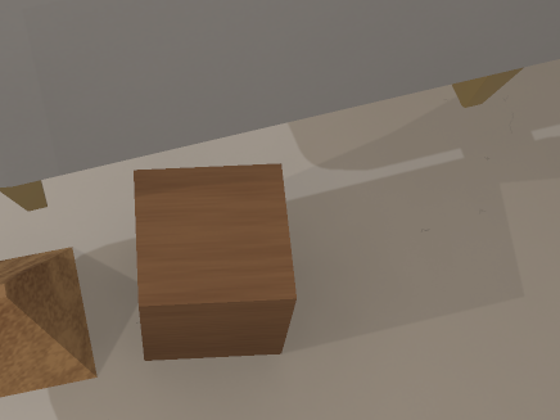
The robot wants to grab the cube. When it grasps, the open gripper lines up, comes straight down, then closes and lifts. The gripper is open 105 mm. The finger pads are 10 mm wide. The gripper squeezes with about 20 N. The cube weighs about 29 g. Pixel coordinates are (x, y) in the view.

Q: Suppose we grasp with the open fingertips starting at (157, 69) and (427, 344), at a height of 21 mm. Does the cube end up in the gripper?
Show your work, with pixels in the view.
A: Way in: clear.
The fingers overlap it by 16 mm from their tips.
They meet a corner or a slope.
That's too steep for friction to hold.
Answer: No
